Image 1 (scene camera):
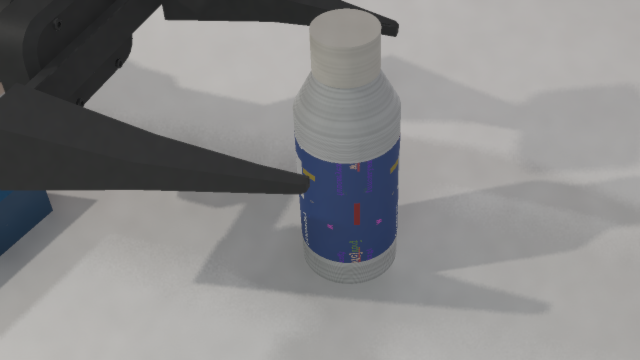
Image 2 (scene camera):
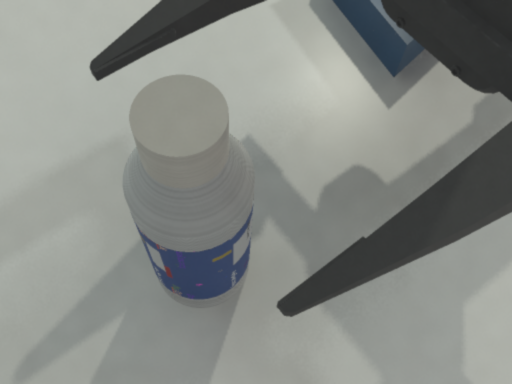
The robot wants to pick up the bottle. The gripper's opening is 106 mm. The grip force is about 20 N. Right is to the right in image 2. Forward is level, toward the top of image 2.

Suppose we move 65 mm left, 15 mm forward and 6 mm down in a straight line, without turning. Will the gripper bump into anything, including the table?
Yes
